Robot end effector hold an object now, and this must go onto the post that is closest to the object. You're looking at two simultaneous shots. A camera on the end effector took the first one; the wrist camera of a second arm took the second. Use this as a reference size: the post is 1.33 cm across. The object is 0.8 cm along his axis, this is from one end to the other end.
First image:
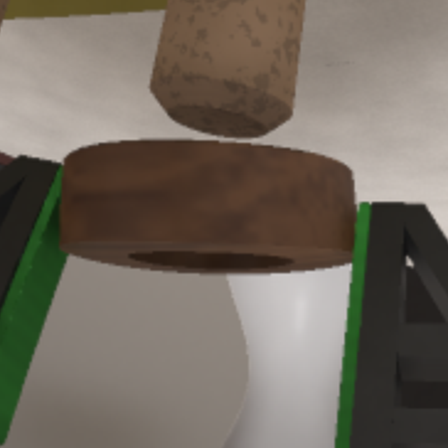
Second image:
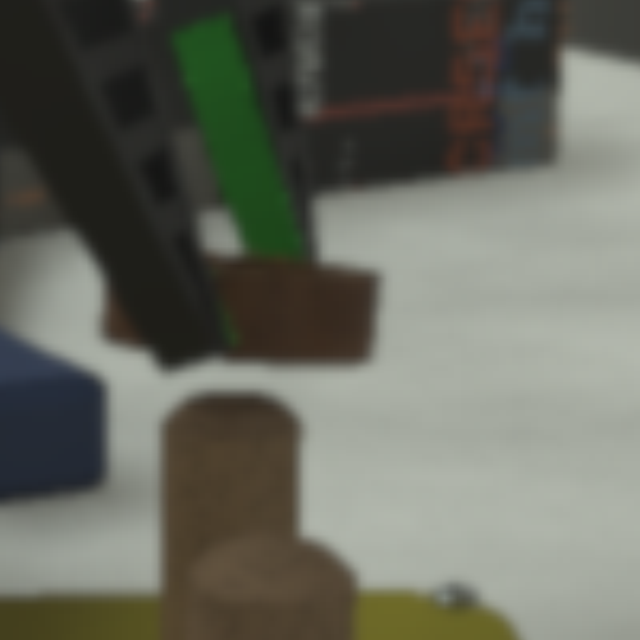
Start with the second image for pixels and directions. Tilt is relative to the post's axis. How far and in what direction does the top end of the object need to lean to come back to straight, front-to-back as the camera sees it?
7° toward the camera
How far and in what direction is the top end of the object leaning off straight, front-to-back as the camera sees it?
7° away from the camera
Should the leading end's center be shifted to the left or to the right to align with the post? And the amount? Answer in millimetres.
0 mm
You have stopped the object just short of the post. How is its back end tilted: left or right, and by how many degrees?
Right, 4°
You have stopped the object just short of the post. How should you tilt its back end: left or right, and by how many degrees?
Left, 4°
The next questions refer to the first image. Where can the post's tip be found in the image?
[217, 123]
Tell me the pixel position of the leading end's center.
[208, 175]
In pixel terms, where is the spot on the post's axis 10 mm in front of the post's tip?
[202, 227]
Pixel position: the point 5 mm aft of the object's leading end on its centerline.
[209, 228]
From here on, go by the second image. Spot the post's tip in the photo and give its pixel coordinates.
[232, 401]
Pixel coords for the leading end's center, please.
[236, 349]
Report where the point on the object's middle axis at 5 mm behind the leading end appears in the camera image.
[241, 295]
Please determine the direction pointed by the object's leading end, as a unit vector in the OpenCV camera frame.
[-0.08, 0.96, 0.25]
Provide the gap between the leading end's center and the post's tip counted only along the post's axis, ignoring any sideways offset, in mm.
5 mm
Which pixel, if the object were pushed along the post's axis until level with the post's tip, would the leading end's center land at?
[235, 402]
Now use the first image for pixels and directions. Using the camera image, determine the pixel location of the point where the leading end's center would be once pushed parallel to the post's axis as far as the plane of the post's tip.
[215, 124]
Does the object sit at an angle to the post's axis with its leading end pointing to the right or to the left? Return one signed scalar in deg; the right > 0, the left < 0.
-9
